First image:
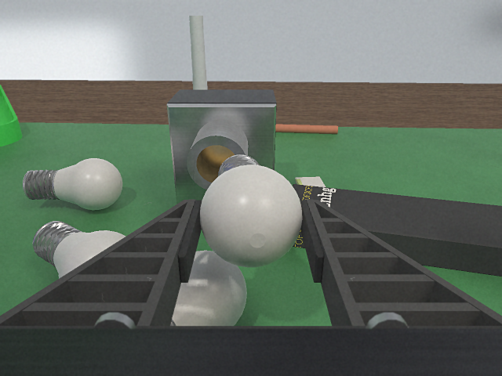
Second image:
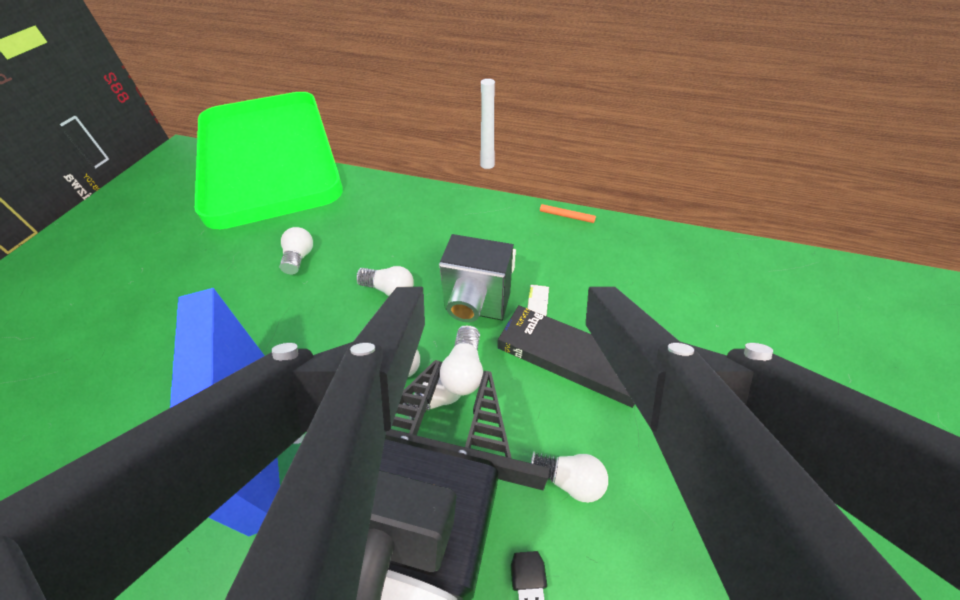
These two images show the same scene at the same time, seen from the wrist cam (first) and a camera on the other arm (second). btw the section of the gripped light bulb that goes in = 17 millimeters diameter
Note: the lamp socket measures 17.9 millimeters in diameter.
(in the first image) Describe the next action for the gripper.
Tilt the gripped light bulb's tail end 6.2° left and 5.5° to the far side, pivoting on its leading end. Shift the gripped light bulb 9.6 mm left and 5.8 mm to the far side. Then push it straight in.
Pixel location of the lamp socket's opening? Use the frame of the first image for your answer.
(217, 164)
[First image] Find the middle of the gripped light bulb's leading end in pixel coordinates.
(239, 175)
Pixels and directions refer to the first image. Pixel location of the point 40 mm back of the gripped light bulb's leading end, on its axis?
(252, 222)
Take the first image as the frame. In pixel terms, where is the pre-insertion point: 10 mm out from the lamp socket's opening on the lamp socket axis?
(214, 174)
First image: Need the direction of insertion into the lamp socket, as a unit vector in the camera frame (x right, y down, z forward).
[0.00, -0.43, 0.90]
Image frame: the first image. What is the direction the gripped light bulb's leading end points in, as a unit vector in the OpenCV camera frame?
[-0.12, -0.36, 0.92]
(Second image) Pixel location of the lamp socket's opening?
(462, 311)
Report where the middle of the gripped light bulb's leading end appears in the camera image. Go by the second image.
(468, 332)
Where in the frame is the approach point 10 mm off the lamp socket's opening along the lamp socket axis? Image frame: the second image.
(459, 322)
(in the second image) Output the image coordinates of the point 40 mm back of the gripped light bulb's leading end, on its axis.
(460, 379)
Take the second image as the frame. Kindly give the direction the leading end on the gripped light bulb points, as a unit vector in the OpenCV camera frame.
[0.12, -0.72, 0.68]
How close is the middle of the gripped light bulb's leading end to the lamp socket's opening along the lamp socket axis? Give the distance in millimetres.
20.2 mm
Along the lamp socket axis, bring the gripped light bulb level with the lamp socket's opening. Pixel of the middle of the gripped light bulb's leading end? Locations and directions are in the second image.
(475, 311)
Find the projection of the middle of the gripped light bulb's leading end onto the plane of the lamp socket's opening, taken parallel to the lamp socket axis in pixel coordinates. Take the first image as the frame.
(241, 156)
